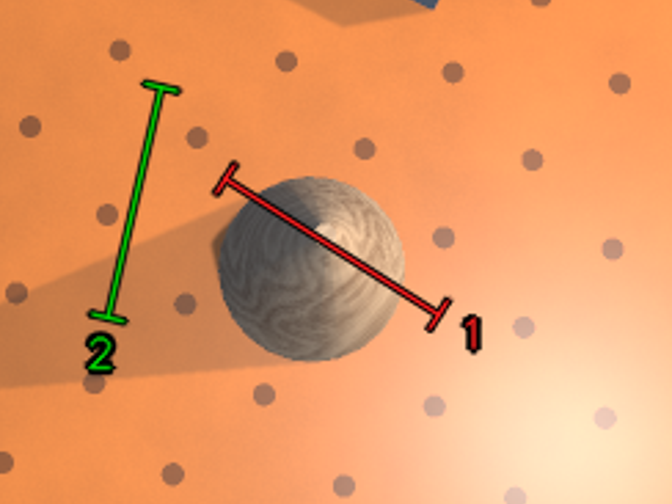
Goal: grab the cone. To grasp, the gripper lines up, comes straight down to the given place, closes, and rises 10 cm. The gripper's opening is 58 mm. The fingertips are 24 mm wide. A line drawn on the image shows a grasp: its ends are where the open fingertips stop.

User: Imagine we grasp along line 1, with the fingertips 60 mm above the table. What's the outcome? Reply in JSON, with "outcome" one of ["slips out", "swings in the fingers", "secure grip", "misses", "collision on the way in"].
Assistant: {"outcome": "secure grip"}
